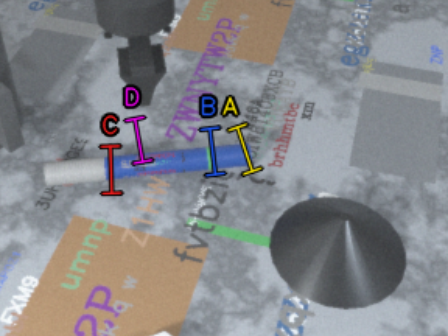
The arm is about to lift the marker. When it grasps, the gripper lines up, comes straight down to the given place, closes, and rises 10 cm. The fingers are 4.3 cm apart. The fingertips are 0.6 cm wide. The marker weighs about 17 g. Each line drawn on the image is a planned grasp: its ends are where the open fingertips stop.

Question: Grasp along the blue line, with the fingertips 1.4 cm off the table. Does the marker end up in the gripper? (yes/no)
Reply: no
